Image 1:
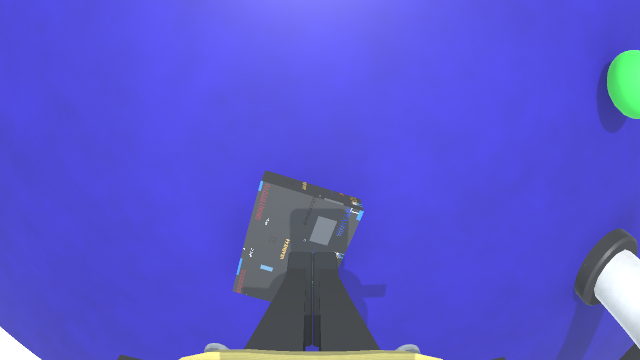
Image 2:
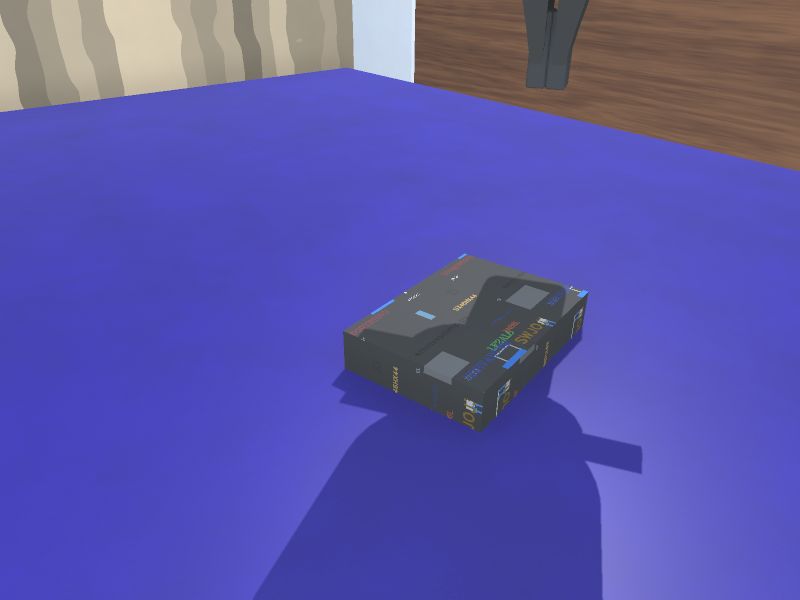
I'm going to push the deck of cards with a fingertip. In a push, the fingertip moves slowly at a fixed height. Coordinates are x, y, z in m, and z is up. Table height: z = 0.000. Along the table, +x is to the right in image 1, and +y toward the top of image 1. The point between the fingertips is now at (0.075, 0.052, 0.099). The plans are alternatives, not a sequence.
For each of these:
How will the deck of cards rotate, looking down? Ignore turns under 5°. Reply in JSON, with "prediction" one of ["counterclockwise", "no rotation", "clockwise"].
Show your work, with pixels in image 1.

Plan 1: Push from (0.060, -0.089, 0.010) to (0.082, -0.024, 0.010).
Center of mass: (292, 248)
Path: (297, 335) to (323, 276)
Looking along the push, its line passes 0.027 m right of the center of mass.
Pushing on the right turns it counterclockwise.
Answer: {"prediction": "counterclockwise"}

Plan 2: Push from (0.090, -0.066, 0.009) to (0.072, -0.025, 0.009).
Center of mass: (292, 248)
Path: (333, 316) to (309, 276)
The line of the push goes through the center of mass.
The fingertip meets that side 48° from head-on, so it slides along it, and the force ends up left of the center of mass.
That turns it clockwise.
Answer: {"prediction": "clockwise"}

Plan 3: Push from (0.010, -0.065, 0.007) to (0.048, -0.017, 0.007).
Center of mass: (292, 248)
Path: (233, 312) to (275, 266)
The line of the push goes through the center of mass.
That leaves almost no lever to turn it.
Answer: {"prediction": "no rotation"}
